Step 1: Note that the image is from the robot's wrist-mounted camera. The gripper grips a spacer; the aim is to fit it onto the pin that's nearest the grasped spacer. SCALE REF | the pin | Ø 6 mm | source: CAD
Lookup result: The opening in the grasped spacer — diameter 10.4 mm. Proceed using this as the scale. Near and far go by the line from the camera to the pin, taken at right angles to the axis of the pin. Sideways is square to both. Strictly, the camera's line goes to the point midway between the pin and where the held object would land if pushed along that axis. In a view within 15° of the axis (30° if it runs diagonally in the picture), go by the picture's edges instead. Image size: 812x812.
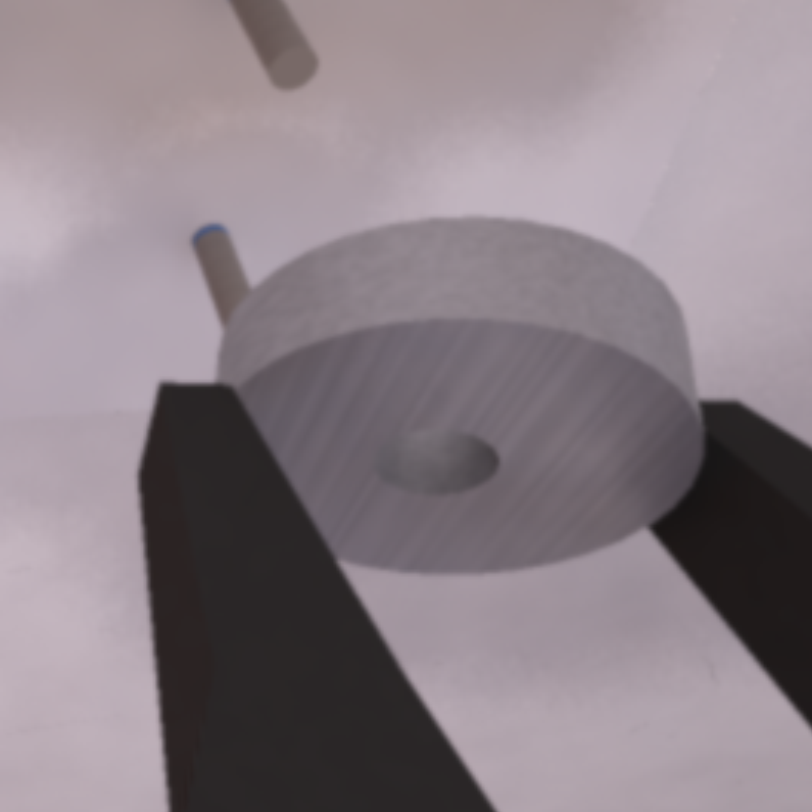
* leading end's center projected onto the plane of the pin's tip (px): (287, 93)
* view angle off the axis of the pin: 33.4 degrees
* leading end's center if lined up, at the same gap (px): (444, 338)
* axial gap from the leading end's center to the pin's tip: 53.8 mm
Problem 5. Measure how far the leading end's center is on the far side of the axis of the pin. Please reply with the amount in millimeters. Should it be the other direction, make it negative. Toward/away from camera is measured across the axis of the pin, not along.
2.8
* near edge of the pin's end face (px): (284, 51)
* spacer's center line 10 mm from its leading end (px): (434, 447)
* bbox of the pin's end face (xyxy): [269, 46, 318, 90]
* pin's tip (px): (293, 68)
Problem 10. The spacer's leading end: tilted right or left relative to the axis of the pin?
right
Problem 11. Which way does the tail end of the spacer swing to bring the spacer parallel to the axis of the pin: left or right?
right
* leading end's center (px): (433, 365)
